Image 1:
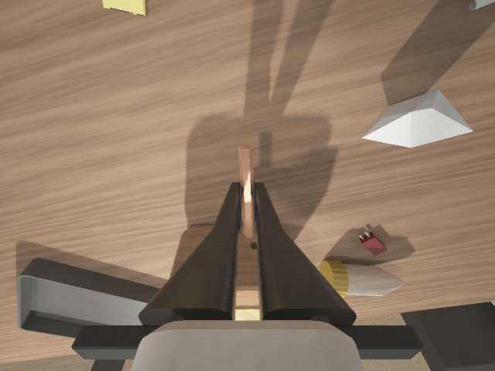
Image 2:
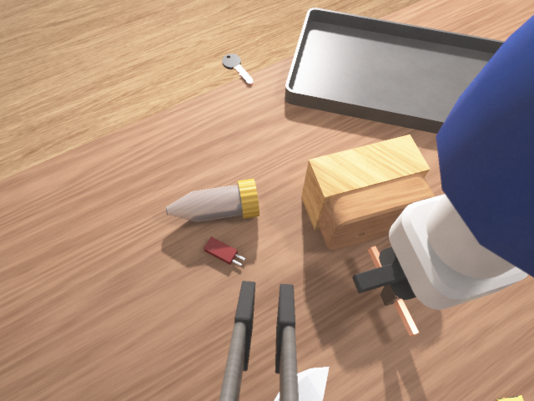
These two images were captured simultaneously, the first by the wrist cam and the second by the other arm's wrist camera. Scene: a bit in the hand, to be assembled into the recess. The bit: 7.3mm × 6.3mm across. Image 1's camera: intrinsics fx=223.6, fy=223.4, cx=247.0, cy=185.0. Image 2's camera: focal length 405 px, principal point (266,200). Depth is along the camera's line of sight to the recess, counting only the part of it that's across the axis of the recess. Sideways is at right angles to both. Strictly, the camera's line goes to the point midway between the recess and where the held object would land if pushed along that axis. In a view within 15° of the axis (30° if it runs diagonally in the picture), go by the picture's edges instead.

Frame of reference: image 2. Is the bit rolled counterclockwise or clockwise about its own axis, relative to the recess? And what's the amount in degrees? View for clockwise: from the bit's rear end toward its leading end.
clockwise, 1°
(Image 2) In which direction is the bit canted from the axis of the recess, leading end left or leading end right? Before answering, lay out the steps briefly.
Leading end at (371,247)
50 mm back along its center line: (404,314)
If it were straight, that would be at (402,315)
The difference has a component of 2.4 px right
At about 1.53 px/mm, that's 2.4 / 1.53 = 1.6 mm
Its rear end leans asin(1.6 / 50) = 2° that way, so its leading end points left
Final answer: left
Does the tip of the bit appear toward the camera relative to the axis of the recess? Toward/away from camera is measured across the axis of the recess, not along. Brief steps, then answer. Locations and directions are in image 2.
Image 2: leading end at (371,247), recess at (360,235)
Image 1: leading end at (249,234), recess at (254,245)
Let g be the gap along the axis, d the offset away from image 2's camera, and s the offset to the right in image 2
s ≈ 3.6 mm
In image 2 it looks 11.4 mm out along the axis: 0.95 g + 0.3 d = 11.4
In image 1 it looks 6.9 mm out along the axis: 0.62 g + 0.71 d - 0.34 s = 6.9
Solving: g = 11.6 mm, d = 1.3 mm
Final answer: no
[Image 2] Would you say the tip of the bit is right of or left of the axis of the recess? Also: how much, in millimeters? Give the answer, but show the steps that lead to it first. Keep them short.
Leading end at (371,247), recess at (360,235)
Gap along the axis ≈ 11.5 mm
Pushed straight in, it lands at (365,233)
Its miss has a component of 5.0 px right
Scale that way ≈ 1.39 px/mm
Offset = 5.0 / 1.39 = 3.6 mm
Final answer: right, 3.6 mm
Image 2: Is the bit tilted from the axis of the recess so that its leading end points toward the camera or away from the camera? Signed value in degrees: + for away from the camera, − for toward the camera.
-1
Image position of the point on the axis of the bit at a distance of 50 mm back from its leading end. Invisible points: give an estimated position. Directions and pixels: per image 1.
(246,170)
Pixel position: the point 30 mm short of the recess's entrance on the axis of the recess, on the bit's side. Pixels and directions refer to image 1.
(255,213)
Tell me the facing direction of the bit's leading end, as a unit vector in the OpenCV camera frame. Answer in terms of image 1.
[0.03, 0.80, 0.60]
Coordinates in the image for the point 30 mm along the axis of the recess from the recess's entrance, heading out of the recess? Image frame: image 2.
(377,273)
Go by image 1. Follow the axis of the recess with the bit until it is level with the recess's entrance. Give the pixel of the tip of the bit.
(249,245)
